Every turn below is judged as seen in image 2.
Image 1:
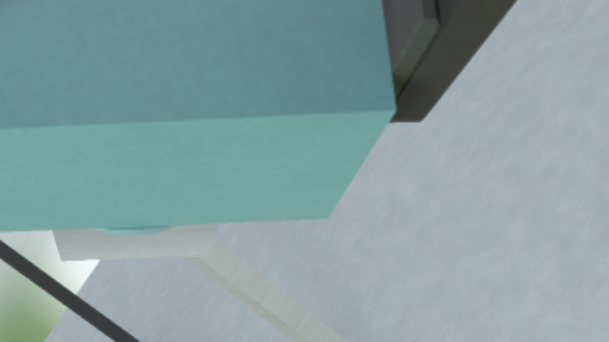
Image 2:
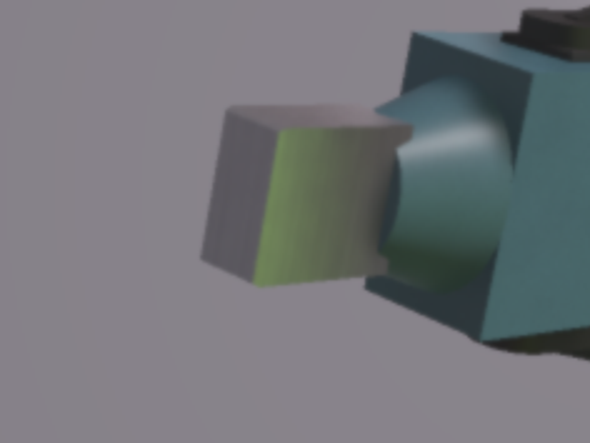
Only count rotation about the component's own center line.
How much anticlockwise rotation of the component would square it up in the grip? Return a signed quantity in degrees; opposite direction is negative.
1.8
